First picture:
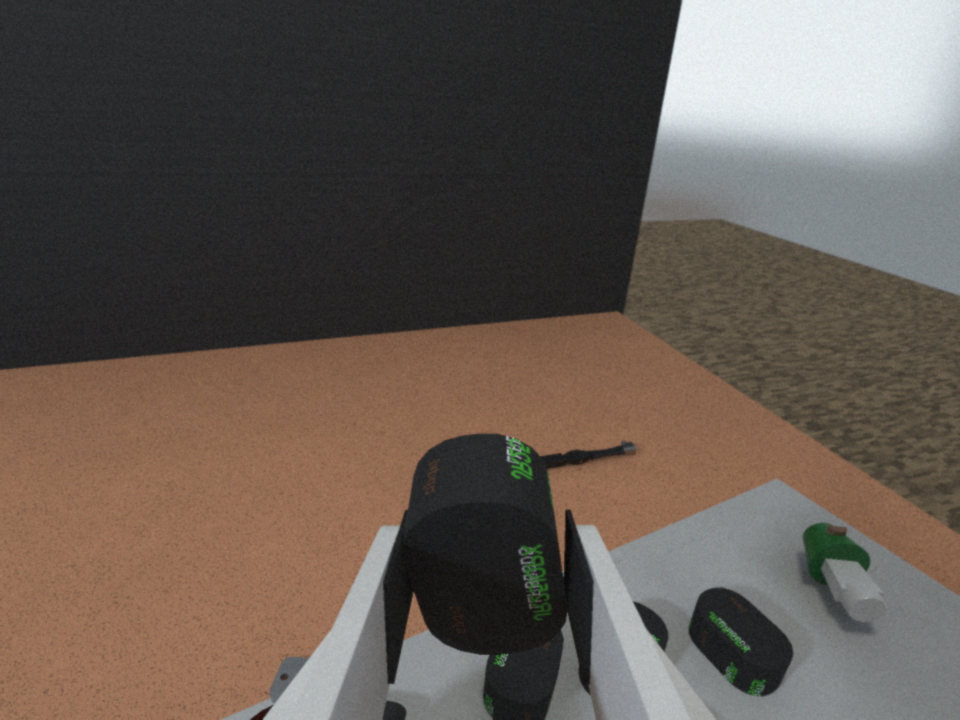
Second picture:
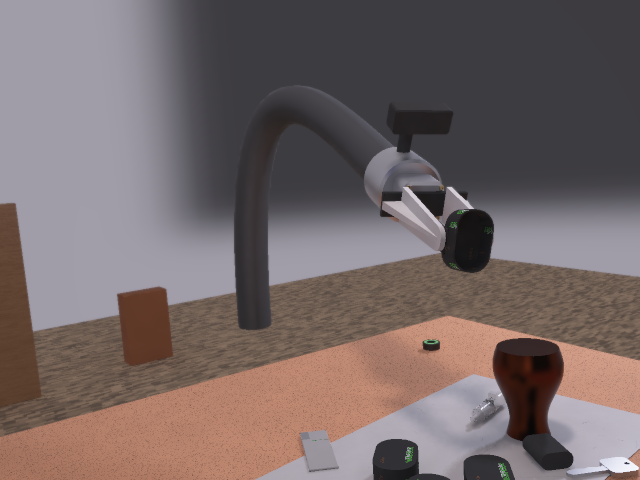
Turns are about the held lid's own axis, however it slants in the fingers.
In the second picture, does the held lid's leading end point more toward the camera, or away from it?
toward
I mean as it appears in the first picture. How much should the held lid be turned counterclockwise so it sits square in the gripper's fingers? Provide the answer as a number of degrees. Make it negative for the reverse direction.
-9
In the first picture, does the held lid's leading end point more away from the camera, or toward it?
away
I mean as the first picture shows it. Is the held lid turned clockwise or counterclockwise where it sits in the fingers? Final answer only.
counterclockwise
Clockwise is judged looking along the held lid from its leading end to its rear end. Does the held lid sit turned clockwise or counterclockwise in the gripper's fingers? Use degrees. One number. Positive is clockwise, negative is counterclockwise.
9
